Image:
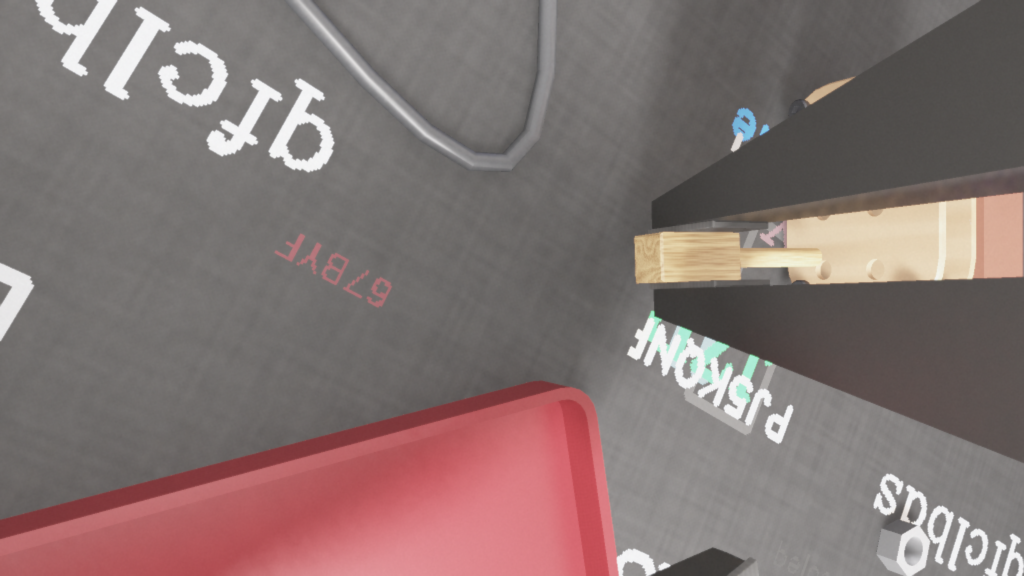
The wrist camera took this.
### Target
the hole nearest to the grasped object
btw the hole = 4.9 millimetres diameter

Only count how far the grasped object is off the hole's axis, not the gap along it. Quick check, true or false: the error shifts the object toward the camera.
True

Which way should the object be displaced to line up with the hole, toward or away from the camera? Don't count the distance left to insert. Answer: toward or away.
away

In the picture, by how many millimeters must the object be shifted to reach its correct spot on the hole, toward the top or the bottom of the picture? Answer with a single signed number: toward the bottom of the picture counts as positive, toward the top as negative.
+3.2 mm

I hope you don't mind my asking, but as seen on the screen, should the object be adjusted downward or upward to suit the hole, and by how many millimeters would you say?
Downward, 3.2 mm

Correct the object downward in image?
Yes

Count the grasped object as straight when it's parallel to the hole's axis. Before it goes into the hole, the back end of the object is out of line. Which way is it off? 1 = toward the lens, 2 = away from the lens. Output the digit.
2

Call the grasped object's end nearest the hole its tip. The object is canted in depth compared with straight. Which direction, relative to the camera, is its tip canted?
Toward the camera

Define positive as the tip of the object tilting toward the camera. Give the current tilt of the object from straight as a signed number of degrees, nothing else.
2.9
